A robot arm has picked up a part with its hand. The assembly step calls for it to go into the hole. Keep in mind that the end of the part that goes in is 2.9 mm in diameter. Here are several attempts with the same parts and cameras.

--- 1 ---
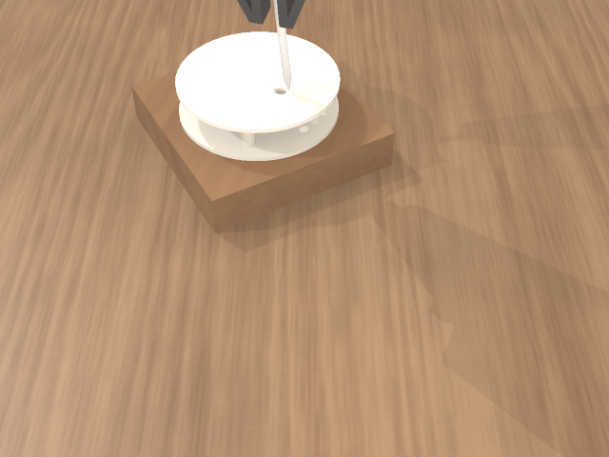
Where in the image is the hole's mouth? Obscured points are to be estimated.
[280, 90]

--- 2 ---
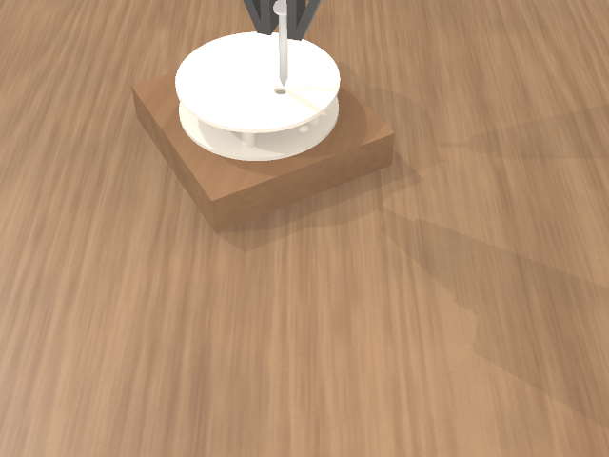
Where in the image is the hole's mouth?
[280, 90]

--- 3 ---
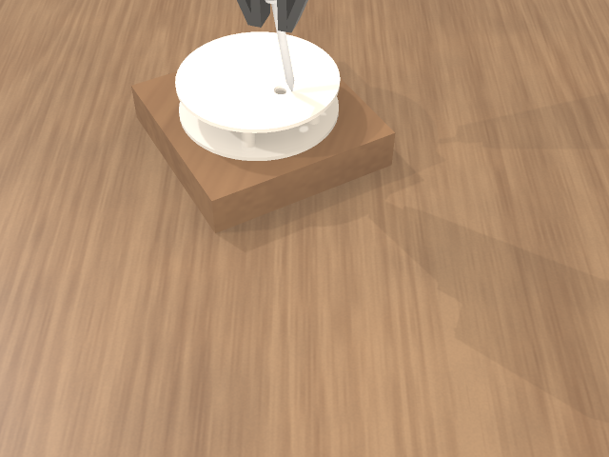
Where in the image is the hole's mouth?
[280, 90]

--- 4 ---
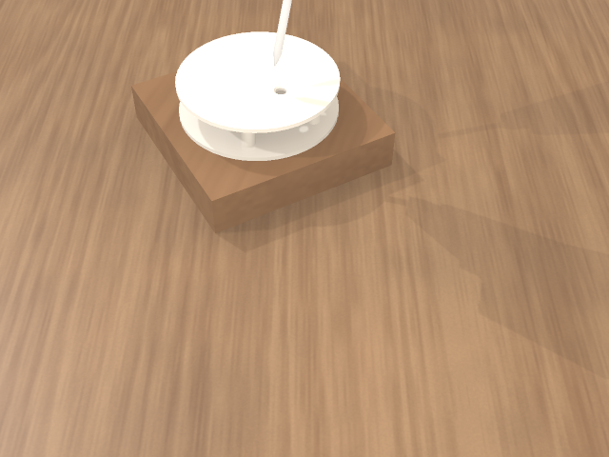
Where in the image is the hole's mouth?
[280, 90]

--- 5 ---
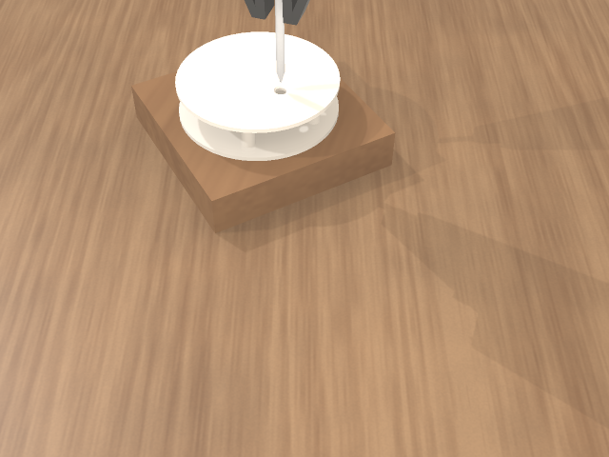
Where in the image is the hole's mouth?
[280, 90]

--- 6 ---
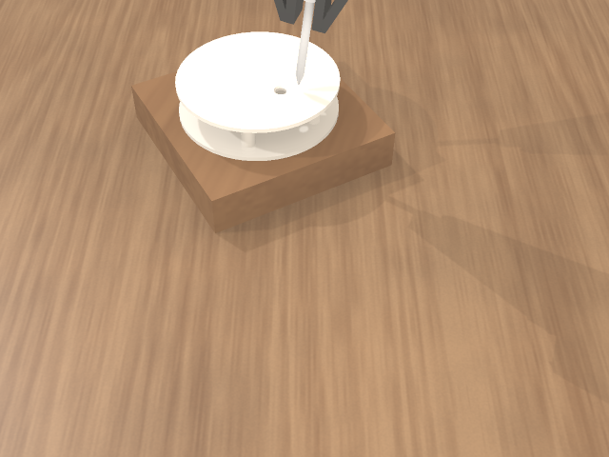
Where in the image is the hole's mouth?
[280, 90]

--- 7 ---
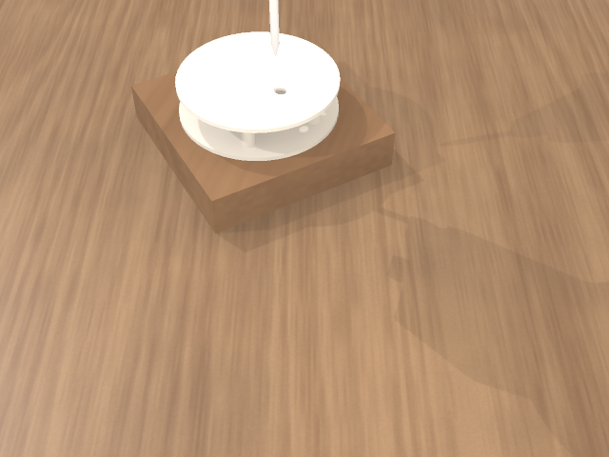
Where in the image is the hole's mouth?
[280, 90]

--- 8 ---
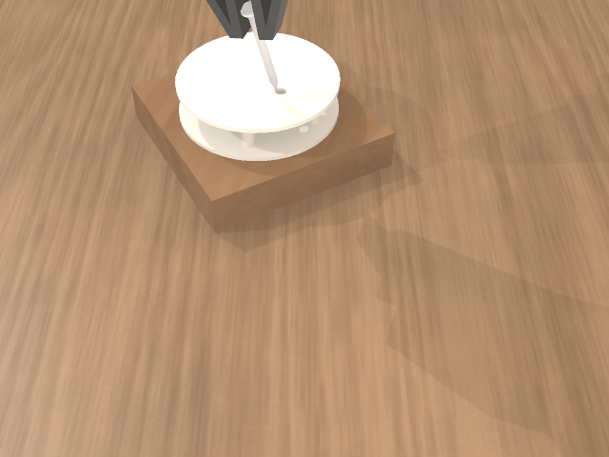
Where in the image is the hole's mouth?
[280, 90]
